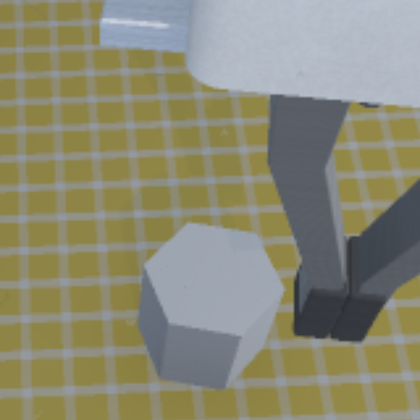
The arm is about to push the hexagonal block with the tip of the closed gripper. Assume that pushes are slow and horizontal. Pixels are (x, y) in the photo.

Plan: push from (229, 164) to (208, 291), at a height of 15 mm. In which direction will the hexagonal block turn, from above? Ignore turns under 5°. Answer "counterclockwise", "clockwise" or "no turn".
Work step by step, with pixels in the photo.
In the photo, it goes mostly down.
The center of mass is at (206, 308). Projected to the push's height, it's at (204, 315).
The push's line passes through the center of mass.
Pushing down, through the center of mass, slides it with almost no turn.
Answer: no turn
